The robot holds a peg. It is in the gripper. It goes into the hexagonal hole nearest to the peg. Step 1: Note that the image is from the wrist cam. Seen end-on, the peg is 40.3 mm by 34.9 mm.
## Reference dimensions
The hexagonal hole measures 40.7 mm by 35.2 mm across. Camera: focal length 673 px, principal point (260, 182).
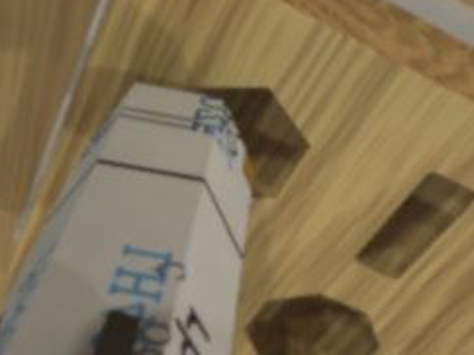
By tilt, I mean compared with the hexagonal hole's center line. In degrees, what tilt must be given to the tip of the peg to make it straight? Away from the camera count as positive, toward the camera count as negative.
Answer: -4.5°
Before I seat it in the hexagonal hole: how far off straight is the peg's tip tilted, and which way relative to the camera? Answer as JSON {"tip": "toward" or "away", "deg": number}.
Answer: {"tip": "away", "deg": 4.5}
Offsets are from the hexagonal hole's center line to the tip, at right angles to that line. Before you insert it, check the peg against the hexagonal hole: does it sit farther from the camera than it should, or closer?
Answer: Closer
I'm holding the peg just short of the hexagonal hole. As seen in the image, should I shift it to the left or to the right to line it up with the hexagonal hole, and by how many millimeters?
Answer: To the right, 14.1 mm
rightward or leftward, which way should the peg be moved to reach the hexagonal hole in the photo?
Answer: rightward
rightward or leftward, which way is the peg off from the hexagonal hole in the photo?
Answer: leftward
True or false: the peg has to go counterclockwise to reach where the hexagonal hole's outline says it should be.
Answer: True.
